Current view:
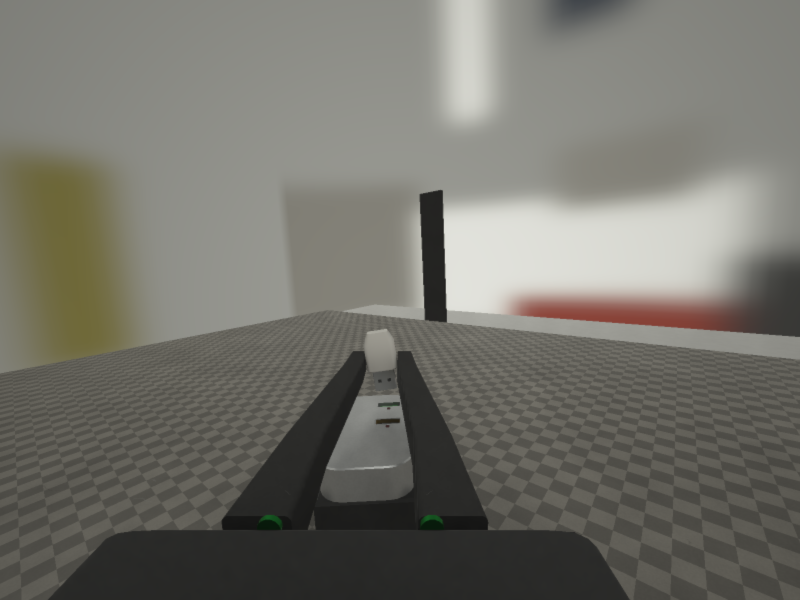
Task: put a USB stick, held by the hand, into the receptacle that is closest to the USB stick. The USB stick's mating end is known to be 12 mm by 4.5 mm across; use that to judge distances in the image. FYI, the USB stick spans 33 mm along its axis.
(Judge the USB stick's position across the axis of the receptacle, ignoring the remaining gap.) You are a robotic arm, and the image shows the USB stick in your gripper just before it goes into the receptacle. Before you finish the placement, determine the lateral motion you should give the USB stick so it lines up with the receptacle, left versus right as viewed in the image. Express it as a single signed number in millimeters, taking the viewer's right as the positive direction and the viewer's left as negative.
+0.9 mm
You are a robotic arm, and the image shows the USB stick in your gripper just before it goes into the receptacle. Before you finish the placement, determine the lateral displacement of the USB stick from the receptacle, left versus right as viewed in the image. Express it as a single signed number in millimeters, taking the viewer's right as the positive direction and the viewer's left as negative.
-0.9 mm
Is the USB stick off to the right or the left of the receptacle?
It's off to the left.
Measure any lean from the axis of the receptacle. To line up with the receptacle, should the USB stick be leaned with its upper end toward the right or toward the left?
Its upper end should be leaned toward the right.
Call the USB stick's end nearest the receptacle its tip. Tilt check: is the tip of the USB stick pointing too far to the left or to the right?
right
